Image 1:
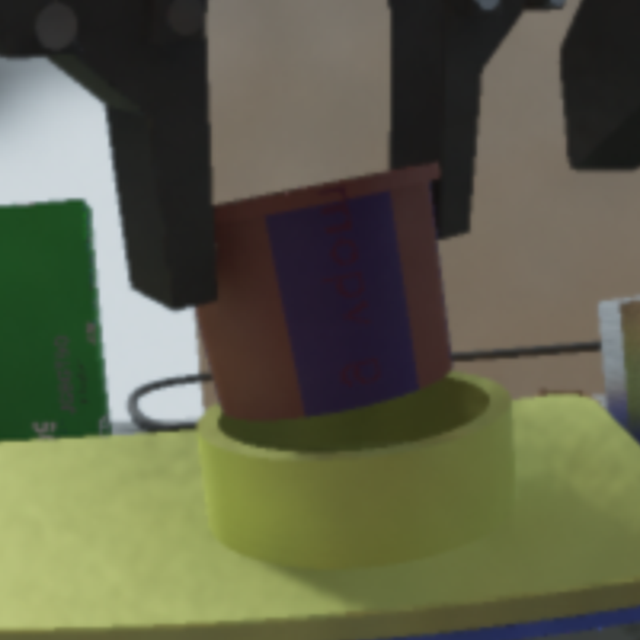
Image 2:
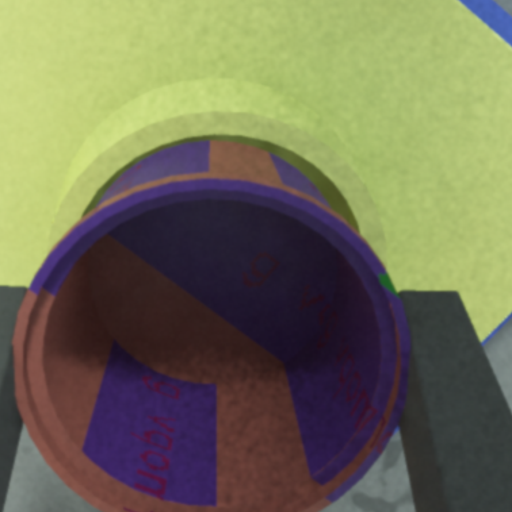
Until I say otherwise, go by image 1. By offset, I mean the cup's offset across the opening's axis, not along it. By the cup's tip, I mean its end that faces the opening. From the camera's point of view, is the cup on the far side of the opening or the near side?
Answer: The far side
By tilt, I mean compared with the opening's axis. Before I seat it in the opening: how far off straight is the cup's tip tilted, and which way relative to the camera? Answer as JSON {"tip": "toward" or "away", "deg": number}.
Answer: {"tip": "toward", "deg": 3.2}
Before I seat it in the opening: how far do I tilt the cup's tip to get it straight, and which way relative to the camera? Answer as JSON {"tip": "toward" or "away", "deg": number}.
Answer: {"tip": "away", "deg": 3.2}
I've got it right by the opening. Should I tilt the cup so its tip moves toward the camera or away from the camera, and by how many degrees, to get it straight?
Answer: Tip away from the camera, 3.2°
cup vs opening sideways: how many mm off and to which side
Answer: 2 mm, left
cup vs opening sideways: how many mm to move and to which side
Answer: 2 mm, right
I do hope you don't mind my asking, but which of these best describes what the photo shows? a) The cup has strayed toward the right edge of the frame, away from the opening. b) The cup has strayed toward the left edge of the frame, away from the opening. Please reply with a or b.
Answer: b
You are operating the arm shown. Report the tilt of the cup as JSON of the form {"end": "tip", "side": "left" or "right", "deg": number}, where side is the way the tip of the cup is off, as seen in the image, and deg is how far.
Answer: {"end": "tip", "side": "right", "deg": 5.7}
